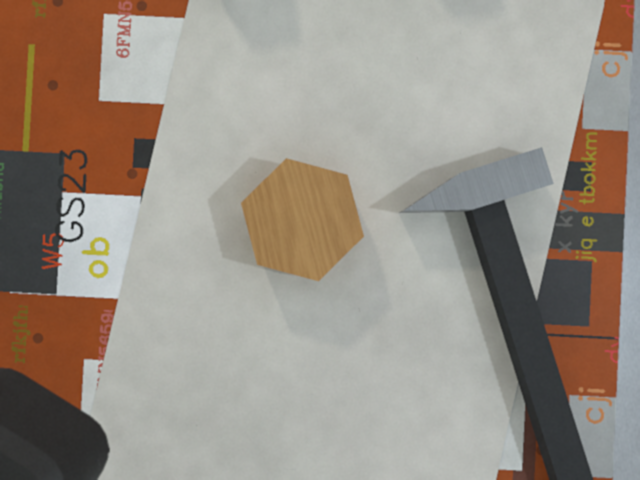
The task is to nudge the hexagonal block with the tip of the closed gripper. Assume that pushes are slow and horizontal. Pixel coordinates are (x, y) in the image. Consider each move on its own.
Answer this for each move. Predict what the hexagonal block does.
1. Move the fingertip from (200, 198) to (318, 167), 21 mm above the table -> It slides, and turns clockwise by about 45° (seen from above).
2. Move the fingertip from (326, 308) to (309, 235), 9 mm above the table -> It slides along with almost no turn.
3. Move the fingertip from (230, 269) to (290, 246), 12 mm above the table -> It slides, and turns counterclockwise by about 20° (seen from above).
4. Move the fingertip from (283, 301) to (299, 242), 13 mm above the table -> It slides along with almost no turn.
